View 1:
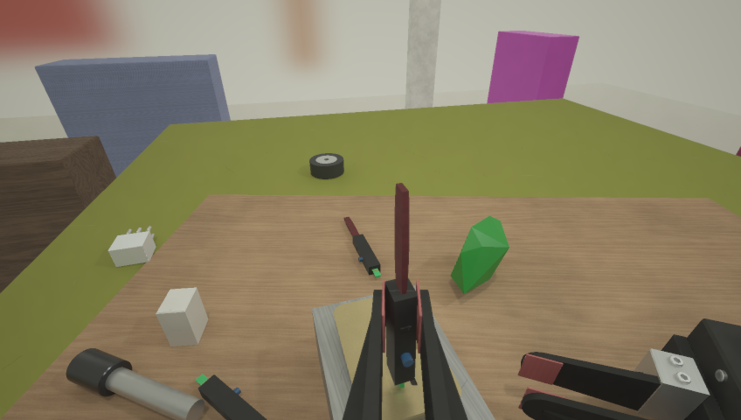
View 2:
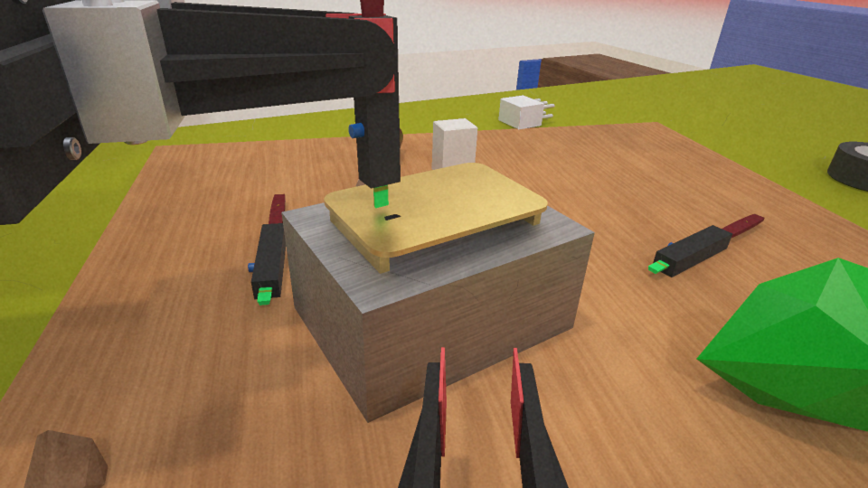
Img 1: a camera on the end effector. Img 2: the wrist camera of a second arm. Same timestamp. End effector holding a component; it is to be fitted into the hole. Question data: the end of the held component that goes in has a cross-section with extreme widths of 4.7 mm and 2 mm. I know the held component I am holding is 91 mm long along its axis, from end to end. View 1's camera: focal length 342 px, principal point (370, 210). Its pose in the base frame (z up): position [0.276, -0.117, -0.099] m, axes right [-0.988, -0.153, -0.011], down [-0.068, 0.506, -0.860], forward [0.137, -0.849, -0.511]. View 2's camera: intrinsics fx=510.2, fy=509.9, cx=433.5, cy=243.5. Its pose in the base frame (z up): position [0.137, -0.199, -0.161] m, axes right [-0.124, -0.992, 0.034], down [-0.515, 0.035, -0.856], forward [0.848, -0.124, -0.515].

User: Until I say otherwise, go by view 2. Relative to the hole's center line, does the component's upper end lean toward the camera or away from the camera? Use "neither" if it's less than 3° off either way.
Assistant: neither
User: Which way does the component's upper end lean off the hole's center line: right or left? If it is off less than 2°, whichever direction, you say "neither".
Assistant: neither
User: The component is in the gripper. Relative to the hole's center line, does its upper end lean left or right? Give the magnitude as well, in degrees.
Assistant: 1.0° left
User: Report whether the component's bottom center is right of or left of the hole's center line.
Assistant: Left
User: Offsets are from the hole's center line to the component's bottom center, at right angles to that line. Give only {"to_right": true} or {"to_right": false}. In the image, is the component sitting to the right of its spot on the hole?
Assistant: {"to_right": false}
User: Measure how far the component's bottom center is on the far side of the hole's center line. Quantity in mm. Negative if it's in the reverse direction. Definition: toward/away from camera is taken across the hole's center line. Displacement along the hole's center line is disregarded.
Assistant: +4.9
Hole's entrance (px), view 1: (412, 380)
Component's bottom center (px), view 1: (400, 383)
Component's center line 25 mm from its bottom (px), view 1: (400, 344)
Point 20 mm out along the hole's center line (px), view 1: (415, 349)
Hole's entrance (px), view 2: (391, 216)
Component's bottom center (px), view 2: (380, 205)
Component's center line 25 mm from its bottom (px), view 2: (377, 125)
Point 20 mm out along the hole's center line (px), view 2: (391, 154)
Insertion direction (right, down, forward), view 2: [-0.03, 0.86, 0.52]
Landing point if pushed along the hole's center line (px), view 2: (380, 209)
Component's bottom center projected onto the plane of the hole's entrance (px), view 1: (400, 385)
